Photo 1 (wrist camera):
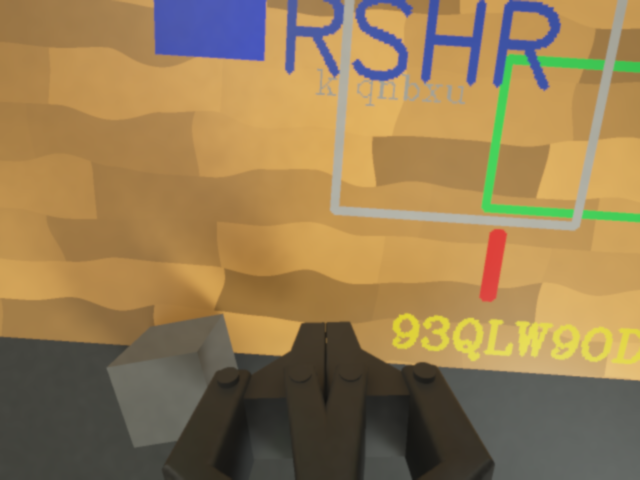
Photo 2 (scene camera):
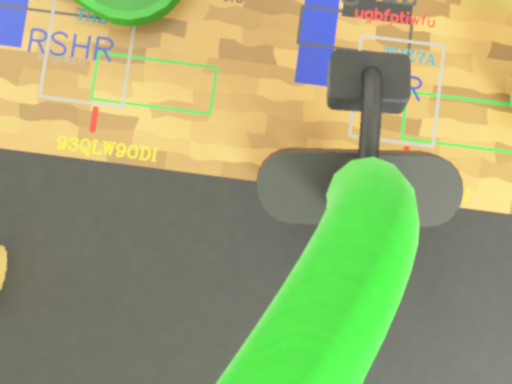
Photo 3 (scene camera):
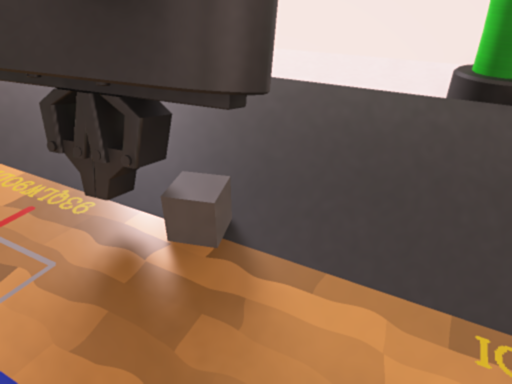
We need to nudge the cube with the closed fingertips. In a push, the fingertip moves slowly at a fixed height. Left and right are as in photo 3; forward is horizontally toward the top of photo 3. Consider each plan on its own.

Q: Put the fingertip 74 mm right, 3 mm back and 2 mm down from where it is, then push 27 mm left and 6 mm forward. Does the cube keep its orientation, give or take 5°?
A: No

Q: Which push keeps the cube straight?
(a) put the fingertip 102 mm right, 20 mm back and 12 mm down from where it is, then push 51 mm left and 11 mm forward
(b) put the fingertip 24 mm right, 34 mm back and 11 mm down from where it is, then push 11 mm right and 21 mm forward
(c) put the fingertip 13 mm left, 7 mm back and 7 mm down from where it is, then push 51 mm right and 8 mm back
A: (a)

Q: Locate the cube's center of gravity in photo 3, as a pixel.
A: (199, 208)

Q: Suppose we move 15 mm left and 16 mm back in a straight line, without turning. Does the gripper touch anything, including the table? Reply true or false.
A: false
